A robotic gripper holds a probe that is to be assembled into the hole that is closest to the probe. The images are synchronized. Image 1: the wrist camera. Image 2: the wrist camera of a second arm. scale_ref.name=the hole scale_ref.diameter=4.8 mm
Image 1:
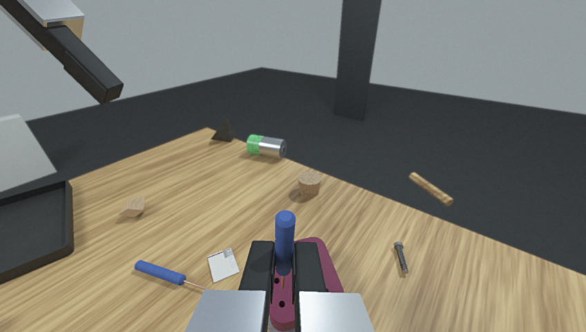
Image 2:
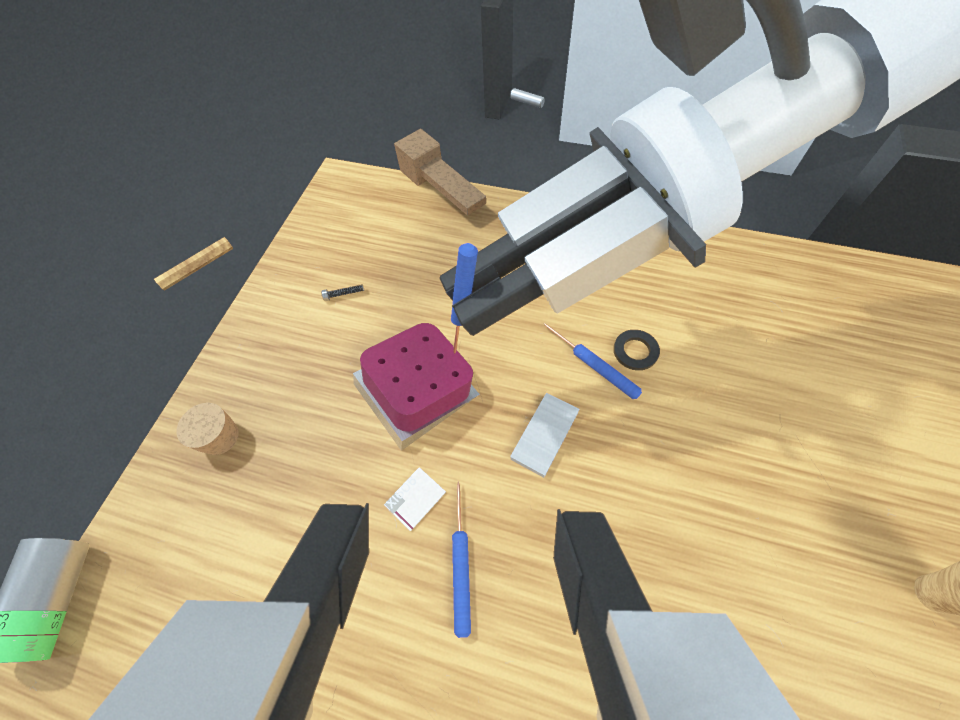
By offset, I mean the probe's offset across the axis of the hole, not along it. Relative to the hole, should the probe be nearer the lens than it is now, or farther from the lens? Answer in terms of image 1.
Nearer
